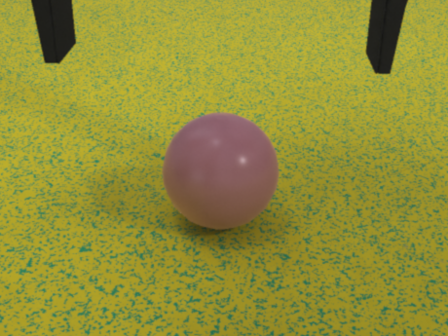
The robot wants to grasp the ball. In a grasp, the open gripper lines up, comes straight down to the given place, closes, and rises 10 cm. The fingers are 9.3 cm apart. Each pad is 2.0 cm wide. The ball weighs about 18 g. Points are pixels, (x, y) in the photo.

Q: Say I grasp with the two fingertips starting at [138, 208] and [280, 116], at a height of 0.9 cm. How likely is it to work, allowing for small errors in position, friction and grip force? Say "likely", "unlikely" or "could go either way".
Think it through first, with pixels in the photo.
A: Way in: clear.
The fingers overlap it by 2.8 cm from their tips.
They only catch its edge, so the first finger pushes it aside.
Answer: unlikely
